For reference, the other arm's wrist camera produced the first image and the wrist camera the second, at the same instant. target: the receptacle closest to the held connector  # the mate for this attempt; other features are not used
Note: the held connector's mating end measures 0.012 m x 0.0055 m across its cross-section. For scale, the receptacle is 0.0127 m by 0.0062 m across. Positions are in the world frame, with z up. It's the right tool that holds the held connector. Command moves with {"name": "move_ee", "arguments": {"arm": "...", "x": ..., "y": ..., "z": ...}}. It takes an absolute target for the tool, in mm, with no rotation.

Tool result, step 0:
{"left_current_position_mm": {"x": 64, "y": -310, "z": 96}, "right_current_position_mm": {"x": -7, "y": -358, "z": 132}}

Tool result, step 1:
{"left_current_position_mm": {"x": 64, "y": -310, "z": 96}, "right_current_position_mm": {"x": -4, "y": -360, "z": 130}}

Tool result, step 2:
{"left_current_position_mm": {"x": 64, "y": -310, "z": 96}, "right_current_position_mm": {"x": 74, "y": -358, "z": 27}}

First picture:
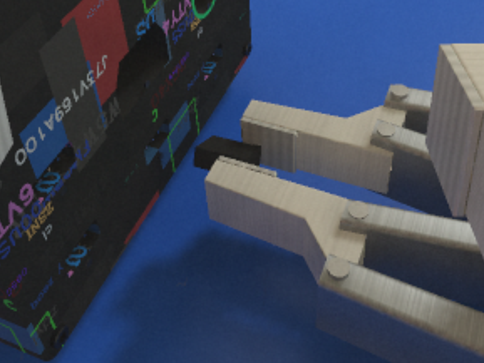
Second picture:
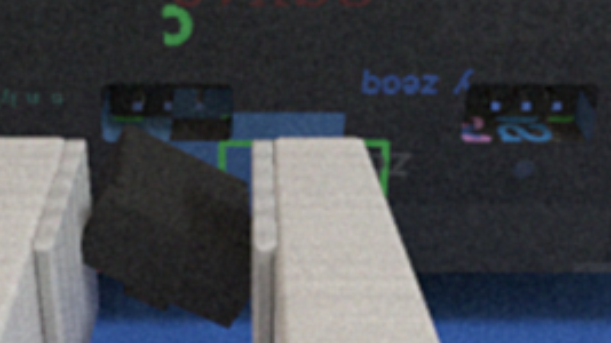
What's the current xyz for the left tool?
{"x": 64, "y": -310, "z": 96}
